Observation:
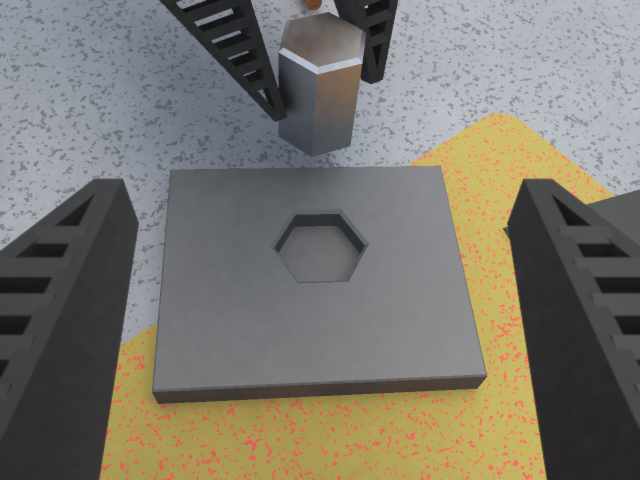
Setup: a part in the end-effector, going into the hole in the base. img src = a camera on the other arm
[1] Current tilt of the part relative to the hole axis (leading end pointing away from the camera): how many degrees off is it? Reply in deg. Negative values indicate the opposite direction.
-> -1

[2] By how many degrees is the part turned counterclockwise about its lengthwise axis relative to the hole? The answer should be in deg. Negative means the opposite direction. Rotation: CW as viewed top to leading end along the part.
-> 19

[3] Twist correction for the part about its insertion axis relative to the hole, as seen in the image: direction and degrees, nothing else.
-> clockwise 19°

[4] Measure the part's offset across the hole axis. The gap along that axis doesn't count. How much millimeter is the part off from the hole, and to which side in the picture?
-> 4 mm to the left

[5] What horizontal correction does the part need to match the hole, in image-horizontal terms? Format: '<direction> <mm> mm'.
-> right 4 mm

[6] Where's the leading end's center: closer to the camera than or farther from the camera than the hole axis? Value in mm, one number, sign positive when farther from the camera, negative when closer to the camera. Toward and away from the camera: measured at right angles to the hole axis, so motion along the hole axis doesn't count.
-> 38
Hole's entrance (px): (320, 244)
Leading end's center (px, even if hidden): (316, 129)
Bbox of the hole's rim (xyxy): [277, 212, 363, 279]
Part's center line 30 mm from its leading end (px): (322, 50)
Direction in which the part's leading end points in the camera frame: [-0.06, 0.55, 0.84]
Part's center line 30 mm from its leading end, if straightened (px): (322, 51)
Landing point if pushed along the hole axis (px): (315, 144)
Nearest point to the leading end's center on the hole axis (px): (321, 230)
